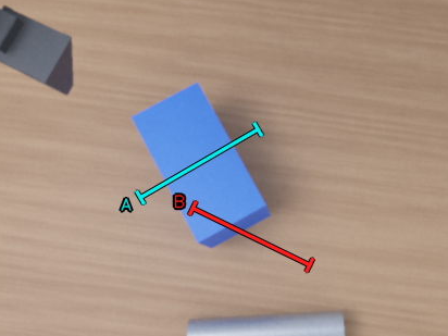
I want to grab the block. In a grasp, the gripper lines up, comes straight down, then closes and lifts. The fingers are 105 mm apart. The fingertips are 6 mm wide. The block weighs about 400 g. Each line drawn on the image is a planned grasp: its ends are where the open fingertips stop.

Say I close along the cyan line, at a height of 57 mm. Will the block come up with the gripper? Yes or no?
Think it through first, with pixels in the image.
Open fingertips: (140, 197) and (257, 129)
Way in: clear.
The fingers overlap it by 12 mm from their tips.
Width at the pads: 57 mm
Once gripped, the pads press on it head-on.
Weight: about 400 g
Center of mass: (204, 169), 1 mm horizontally from the middle of where it's gripped
The pads can hold that.
Answer: Yes
